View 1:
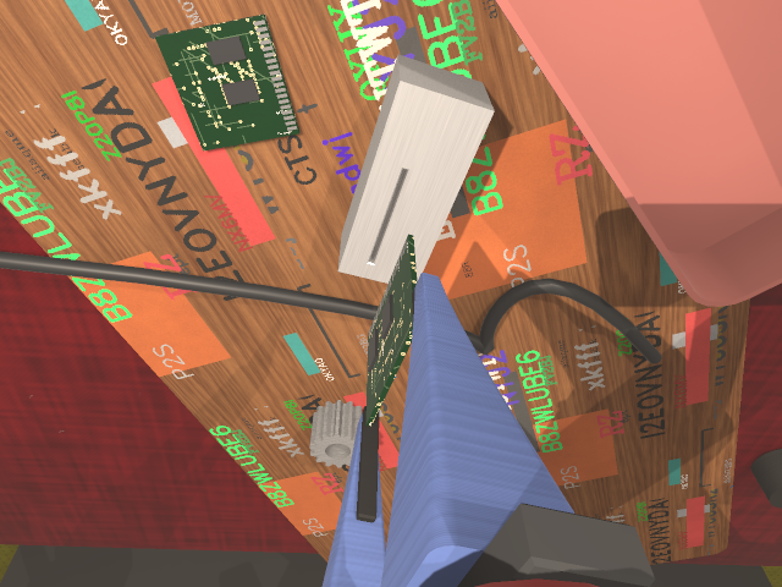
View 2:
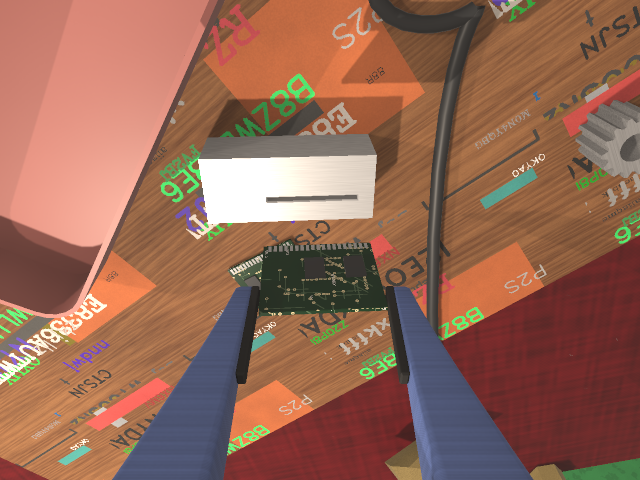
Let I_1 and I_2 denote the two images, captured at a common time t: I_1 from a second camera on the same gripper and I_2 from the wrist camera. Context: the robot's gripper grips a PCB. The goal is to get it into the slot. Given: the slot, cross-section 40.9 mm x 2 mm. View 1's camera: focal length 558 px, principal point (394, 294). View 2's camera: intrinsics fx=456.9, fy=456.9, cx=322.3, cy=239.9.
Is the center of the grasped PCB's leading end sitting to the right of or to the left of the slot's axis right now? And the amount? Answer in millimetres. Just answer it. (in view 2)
0.0 mm
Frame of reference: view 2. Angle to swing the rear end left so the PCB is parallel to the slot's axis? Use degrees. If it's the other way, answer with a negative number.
0.2
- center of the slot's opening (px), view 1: (387, 219)
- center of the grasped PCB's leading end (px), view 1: (389, 287)
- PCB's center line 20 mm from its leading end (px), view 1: (390, 332)
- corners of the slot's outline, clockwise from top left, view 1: (402, 169), (408, 170), (373, 264), (368, 262)
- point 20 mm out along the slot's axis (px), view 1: (388, 251)
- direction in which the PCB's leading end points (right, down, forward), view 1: [-0.02, -0.64, 0.77]
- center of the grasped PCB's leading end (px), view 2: (317, 245)
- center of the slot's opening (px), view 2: (312, 198)
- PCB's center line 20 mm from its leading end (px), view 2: (320, 278)
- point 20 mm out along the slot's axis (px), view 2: (314, 221)
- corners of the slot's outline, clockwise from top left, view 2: (267, 198), (357, 195), (357, 199), (267, 202)
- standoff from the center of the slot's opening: 38.7 mm
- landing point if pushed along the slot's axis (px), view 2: (312, 198)
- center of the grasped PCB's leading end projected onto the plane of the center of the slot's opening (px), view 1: (387, 219)
